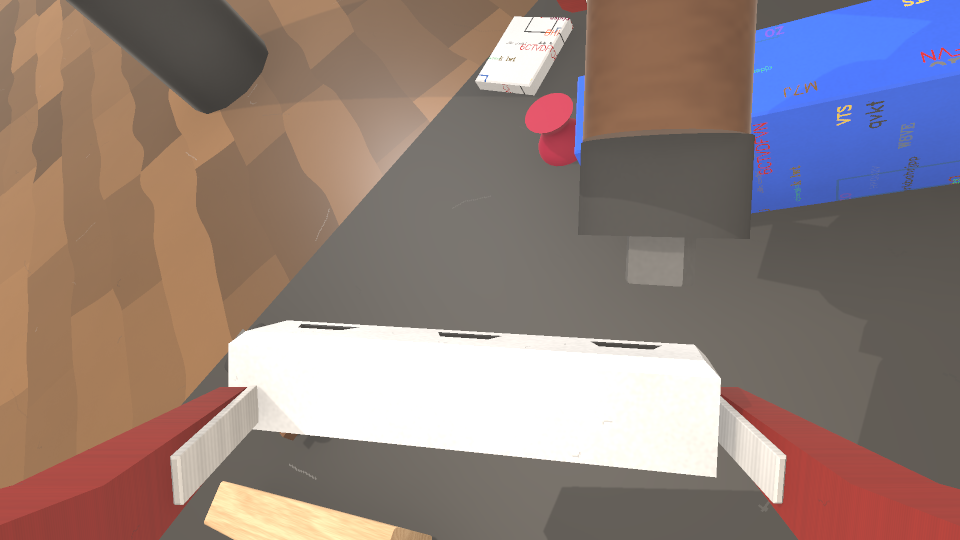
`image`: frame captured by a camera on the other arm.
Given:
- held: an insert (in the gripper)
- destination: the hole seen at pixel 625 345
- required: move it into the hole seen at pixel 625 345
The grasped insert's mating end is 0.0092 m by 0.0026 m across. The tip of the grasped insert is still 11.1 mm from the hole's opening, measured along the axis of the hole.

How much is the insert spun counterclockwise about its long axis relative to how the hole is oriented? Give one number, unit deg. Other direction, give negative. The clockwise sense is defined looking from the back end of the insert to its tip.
-16

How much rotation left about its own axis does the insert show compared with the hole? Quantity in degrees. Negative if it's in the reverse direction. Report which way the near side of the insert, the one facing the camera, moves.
16

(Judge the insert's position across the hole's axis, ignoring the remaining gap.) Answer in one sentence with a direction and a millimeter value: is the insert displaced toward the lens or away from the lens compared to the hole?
It is displaced 14.7 mm toward the lens.

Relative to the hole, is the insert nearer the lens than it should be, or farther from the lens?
Nearer

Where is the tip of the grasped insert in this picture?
[656, 284]

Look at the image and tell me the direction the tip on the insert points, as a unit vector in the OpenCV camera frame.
[-0.02, 1.00, 0.06]

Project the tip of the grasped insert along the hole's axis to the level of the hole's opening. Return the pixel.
[653, 366]
